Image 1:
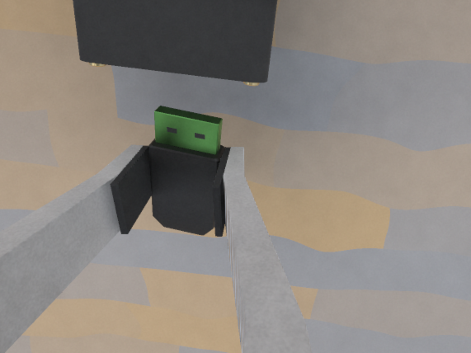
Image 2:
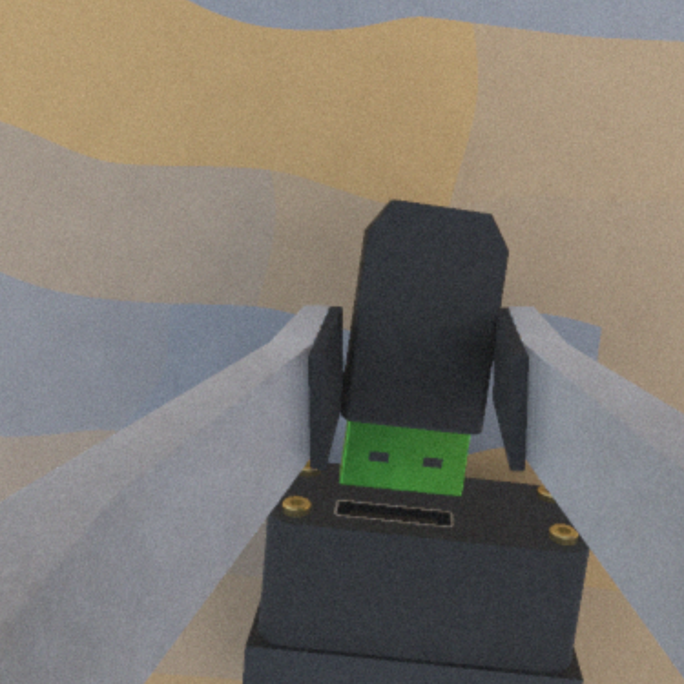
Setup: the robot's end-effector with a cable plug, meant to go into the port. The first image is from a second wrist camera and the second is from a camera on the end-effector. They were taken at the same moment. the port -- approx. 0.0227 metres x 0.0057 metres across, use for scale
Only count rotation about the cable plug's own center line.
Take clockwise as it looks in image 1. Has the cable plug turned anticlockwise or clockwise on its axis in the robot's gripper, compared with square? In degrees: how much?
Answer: clockwise, 8 degrees
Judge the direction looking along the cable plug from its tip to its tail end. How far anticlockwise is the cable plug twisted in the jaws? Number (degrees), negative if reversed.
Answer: -8
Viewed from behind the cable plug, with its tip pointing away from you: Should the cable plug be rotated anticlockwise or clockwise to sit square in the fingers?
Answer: clockwise
